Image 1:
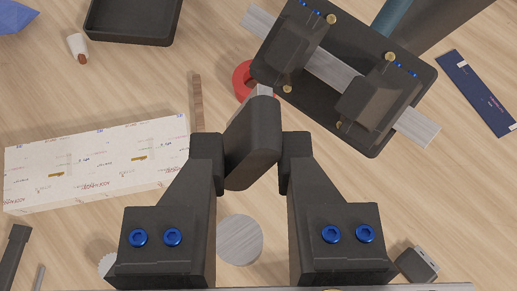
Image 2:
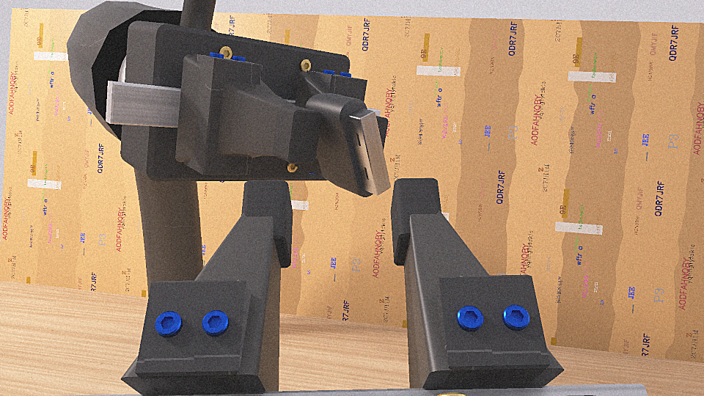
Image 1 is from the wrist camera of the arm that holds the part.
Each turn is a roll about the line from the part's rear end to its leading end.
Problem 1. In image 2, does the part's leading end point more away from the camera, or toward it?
toward

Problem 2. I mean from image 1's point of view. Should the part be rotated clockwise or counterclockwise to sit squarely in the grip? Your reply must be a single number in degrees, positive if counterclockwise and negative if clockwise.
27

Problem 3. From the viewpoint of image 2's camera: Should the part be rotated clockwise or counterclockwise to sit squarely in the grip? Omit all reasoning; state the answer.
clockwise

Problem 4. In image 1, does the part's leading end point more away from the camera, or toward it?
away
